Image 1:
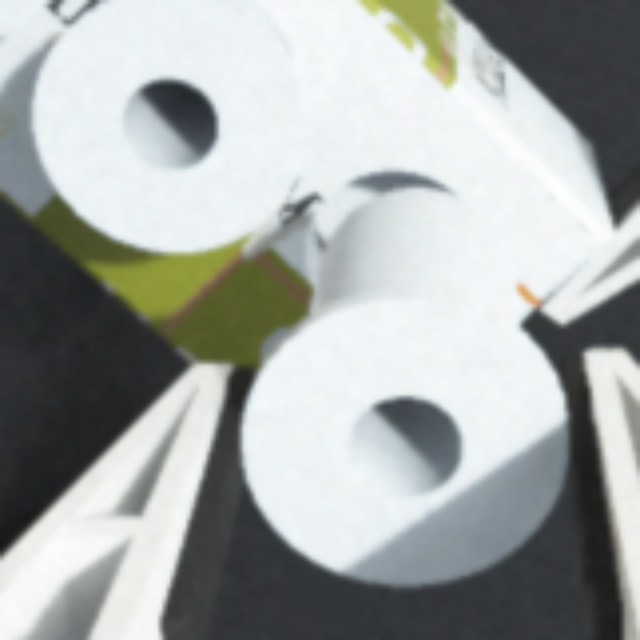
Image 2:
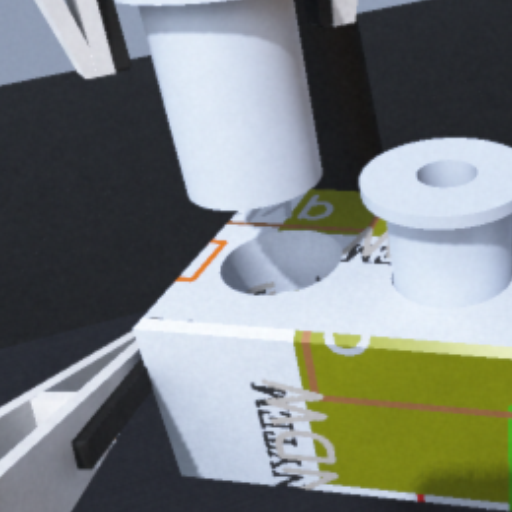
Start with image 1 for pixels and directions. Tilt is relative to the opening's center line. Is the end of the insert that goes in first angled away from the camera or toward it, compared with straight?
toward
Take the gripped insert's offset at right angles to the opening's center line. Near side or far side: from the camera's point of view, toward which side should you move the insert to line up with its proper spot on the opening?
Far side
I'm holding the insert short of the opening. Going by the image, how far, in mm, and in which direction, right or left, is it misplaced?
2.5 mm, right
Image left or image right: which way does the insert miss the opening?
Image right
